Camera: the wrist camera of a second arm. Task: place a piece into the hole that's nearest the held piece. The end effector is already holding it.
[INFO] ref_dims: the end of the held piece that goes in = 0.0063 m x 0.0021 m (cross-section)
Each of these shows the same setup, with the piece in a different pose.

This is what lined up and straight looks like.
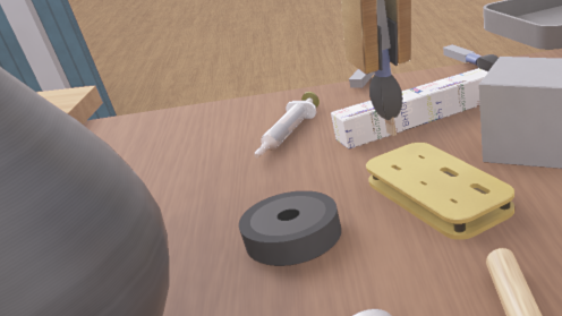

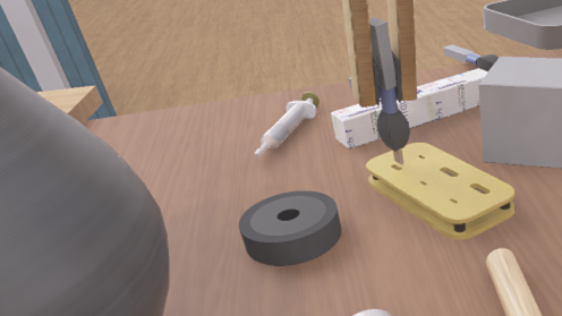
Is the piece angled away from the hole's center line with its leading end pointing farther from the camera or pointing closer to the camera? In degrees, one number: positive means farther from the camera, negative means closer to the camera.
6

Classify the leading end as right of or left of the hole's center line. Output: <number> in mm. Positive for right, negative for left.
1.6

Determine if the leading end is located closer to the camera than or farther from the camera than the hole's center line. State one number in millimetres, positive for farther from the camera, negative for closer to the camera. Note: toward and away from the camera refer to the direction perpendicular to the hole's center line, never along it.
0.5
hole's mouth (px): [396, 167]
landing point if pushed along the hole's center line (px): [399, 166]

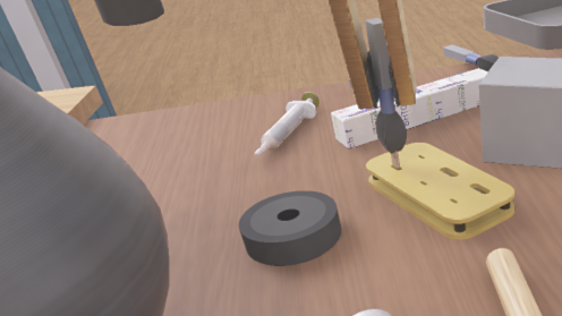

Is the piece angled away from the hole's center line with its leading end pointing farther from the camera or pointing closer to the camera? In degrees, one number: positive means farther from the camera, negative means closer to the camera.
0

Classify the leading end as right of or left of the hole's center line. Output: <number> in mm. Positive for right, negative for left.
0.0

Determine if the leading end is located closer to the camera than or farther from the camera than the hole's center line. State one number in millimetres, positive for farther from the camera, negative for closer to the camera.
0.0
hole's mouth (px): [396, 167]
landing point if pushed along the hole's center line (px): [396, 167]

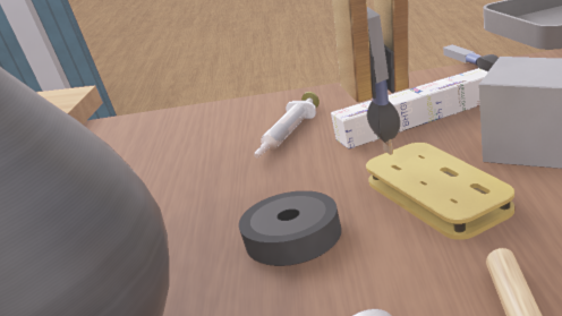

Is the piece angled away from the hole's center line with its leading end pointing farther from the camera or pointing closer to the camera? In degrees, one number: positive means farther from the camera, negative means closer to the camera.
12

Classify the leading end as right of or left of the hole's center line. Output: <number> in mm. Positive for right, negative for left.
-2.5

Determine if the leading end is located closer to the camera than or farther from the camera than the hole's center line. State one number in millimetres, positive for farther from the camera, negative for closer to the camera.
-1.2
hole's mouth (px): [396, 167]
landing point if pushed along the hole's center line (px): [391, 169]

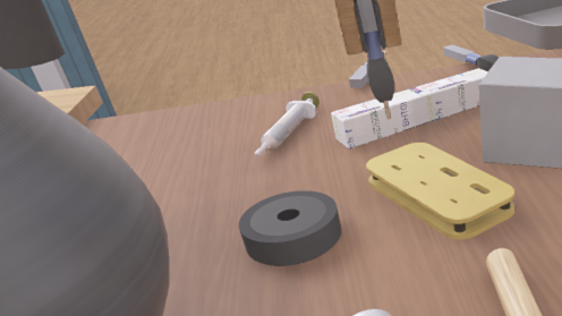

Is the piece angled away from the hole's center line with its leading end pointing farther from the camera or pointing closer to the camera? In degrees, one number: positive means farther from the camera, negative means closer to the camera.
-1

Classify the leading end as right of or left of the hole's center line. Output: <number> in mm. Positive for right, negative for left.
-0.2

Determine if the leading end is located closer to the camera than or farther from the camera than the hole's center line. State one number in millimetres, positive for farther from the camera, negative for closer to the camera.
3.5
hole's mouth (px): [396, 167]
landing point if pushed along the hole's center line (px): [395, 163]

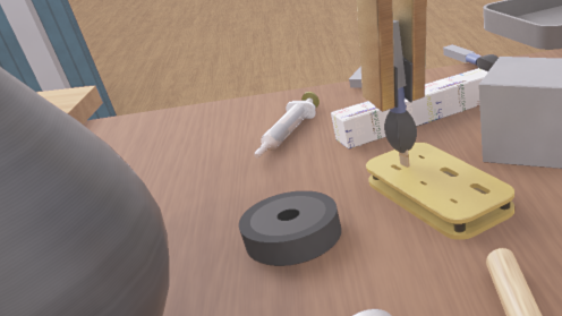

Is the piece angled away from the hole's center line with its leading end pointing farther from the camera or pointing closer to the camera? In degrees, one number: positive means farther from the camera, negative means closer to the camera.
0

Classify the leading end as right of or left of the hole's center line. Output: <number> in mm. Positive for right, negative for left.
4.2

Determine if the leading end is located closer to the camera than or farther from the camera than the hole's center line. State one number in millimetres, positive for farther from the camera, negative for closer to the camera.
0.8
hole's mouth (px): [396, 167]
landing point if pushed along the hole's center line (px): [405, 165]
